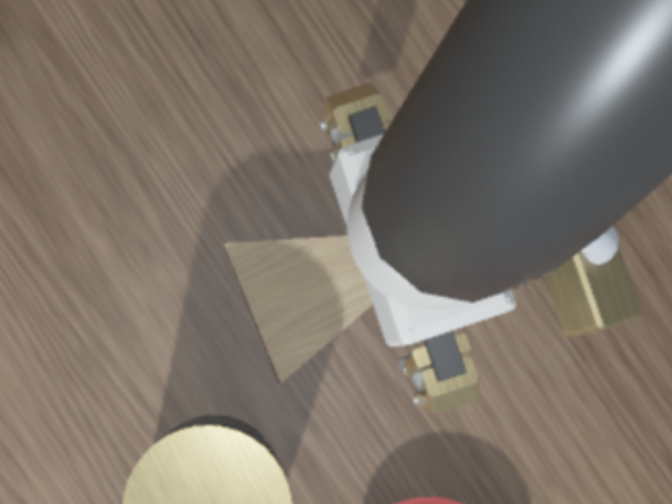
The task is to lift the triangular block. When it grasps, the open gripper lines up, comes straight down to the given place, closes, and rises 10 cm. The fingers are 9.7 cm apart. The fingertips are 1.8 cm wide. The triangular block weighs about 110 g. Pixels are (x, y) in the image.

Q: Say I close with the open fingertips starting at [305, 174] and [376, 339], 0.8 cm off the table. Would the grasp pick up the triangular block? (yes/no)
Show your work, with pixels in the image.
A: Way in: clear.
The fingers overlap it by 3.3 cm from their tips.
Width at the pads: 4.3 cm
Once gripped, the pads press on it about 20° from head-on.
Weight: about 110 g
Center of mass: [318, 288], 1.9 cm horizontally from the middle of where it's gripped
The pads can hold that.
Answer: yes
